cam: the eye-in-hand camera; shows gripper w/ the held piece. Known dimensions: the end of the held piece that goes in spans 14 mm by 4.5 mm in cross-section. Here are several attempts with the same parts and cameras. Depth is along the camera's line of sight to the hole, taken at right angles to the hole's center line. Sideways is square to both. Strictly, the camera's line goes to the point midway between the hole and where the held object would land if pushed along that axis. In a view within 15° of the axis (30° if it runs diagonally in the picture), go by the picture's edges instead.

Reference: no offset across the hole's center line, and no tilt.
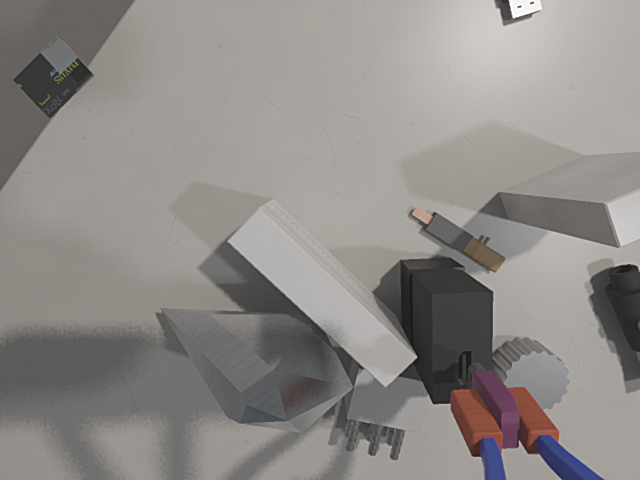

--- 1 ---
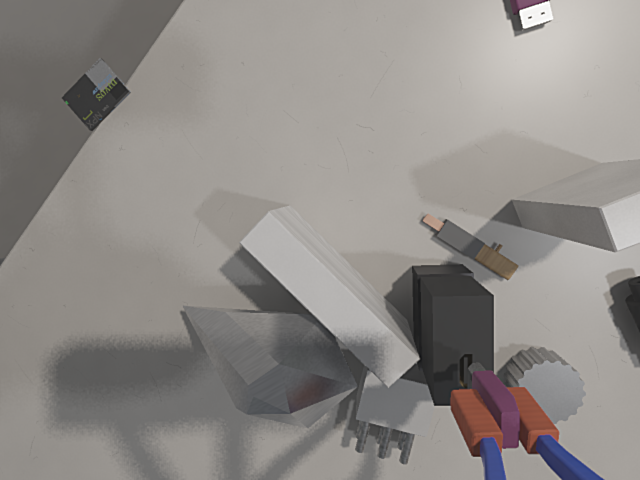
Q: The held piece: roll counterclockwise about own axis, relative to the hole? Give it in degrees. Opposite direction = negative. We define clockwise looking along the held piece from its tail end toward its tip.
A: 0
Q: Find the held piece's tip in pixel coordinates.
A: (473, 379)
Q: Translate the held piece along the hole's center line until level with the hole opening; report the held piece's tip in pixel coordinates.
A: (466, 367)

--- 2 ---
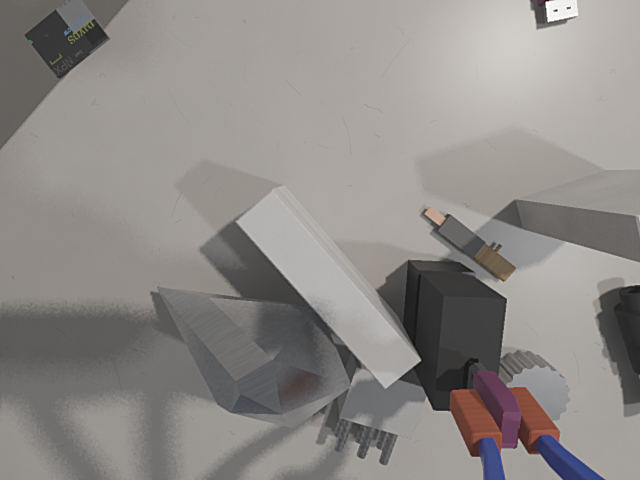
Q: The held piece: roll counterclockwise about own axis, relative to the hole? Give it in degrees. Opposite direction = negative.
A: 0
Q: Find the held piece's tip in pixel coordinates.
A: (473, 379)
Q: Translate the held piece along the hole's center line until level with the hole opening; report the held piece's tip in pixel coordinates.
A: (470, 376)

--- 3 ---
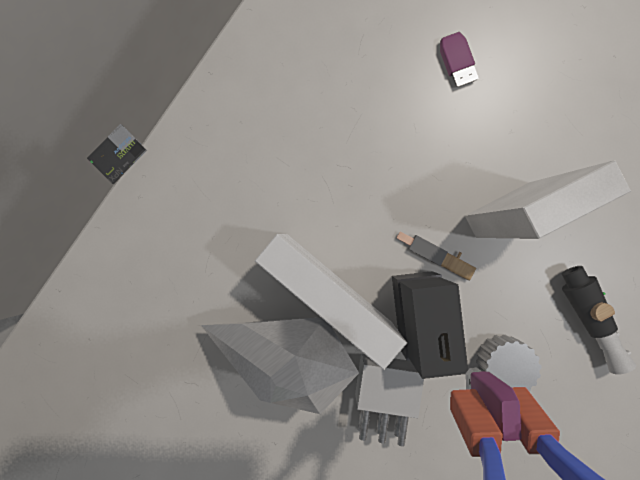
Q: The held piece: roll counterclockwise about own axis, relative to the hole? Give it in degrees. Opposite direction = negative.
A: -4
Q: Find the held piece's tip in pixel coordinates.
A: (471, 386)
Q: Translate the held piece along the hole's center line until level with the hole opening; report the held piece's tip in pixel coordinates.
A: (434, 346)

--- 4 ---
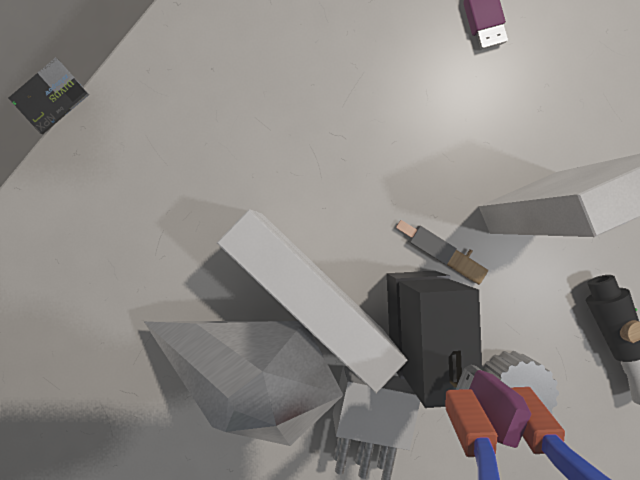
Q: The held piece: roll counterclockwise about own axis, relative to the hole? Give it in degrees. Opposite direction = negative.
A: -24
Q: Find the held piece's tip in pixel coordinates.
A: (464, 381)
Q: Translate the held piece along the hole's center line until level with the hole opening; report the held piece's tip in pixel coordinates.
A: (455, 373)

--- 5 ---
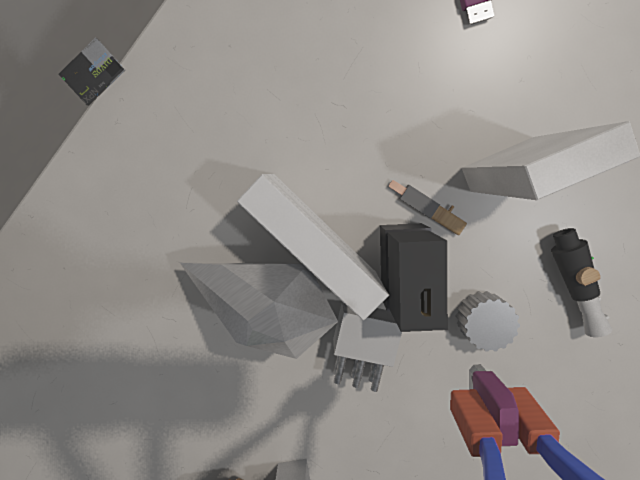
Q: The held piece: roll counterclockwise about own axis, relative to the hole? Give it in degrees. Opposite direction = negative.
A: 0
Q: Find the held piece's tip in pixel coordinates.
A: (474, 381)
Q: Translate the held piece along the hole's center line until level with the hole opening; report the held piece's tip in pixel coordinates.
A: (435, 328)
